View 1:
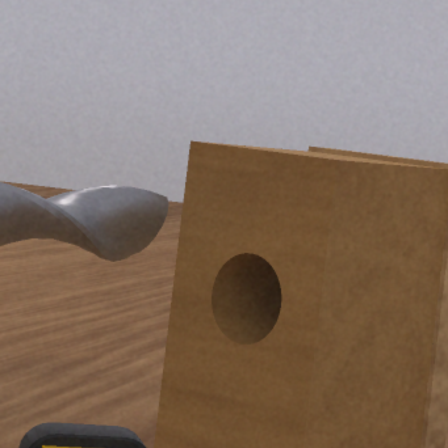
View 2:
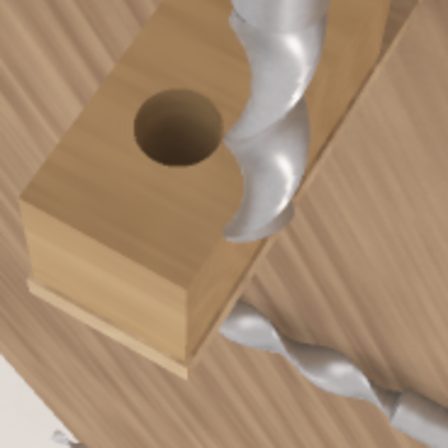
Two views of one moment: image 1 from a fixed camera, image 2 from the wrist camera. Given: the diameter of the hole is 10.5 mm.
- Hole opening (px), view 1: (246, 298)
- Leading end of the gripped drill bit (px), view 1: (147, 224)
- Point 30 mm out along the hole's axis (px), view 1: (48, 300)
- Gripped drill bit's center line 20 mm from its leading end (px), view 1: (16, 220)
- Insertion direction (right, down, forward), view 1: [0.51, 0.07, 0.86]
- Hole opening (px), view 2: (178, 127)
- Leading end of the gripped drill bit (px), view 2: (259, 222)
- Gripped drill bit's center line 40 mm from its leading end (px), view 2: (277, 27)
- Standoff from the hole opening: 2.1 mm
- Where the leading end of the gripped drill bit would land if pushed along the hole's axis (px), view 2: (258, 230)
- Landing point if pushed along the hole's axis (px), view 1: (159, 225)
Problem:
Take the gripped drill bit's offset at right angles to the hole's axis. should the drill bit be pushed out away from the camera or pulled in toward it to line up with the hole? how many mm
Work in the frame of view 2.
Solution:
pushed out away from the camera, 12.8 mm
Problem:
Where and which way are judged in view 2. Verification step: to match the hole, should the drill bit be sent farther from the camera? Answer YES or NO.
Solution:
YES
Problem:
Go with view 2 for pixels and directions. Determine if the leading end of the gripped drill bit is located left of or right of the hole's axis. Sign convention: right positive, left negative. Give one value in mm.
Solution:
9.7
